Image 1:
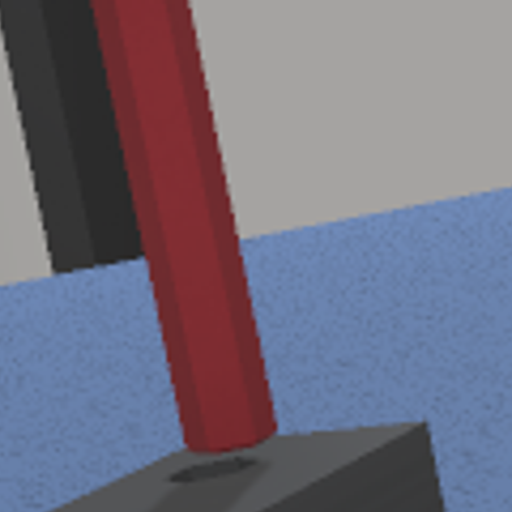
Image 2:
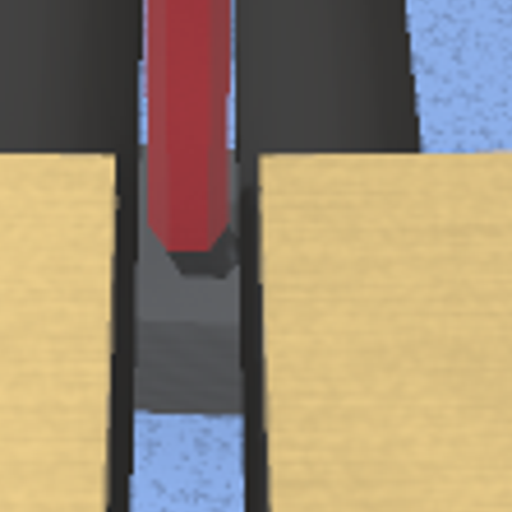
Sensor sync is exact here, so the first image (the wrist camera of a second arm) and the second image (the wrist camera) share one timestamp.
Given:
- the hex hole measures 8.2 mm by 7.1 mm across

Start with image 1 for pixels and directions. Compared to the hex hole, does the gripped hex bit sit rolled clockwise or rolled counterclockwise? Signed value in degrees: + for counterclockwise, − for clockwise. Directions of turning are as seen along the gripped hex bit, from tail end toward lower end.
3
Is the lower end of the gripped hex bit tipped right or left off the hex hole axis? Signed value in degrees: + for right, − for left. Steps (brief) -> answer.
Lower end at x=233, y=444
30 mm back along its center line: x=157, y=83
If it were straight, that would be at x=157, y=83
The difference has a component of 0.0 px left
At about 12.44 px/mm, that's 0.0 / 12.44 = 0.0 mm
Its tail end leans asin(0.0 / 30) = 0° that way
Answer: 0
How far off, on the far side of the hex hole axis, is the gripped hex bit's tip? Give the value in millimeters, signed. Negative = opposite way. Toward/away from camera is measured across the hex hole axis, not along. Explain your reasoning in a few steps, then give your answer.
Image 1: lower end at x=233, y=444, hex hole at x=211, y=470
Image 2: lower end at x=187, y=229, hex hole at x=205, y=250
Let g be the gap along the axis, d the offset away from image 1's camera, and s the offset to the right in image 1
s ≈ 2.2 mm
In image 1 it looks 1.6 mm out along the axis: 0.98 g + 0.18 d = 1.6
In image 2 it looks -1.8 mm across the axis (right is positive): -0.85 d - 0.53 s = -1.8
Solving: g = 1.5 mm, d = 0.7 mm
Answer: 0.7
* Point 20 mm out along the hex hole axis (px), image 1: x=160, y=229
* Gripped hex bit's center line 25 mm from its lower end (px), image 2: x=187, y=42
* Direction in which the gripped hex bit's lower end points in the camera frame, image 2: [0.00, 0.82, 0.57]
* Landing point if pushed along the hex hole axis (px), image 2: x=187, y=239
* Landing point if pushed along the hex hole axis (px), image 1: x=236, y=462
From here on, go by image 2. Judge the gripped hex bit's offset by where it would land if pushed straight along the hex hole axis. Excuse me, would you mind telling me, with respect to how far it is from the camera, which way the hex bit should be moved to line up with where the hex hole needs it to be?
Nearer the camera
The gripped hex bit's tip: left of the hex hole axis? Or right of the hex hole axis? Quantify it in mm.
Left, 1.8 mm
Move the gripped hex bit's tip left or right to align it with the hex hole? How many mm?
Right, 1.8 mm
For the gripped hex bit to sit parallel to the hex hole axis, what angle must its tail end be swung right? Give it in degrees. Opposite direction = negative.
0
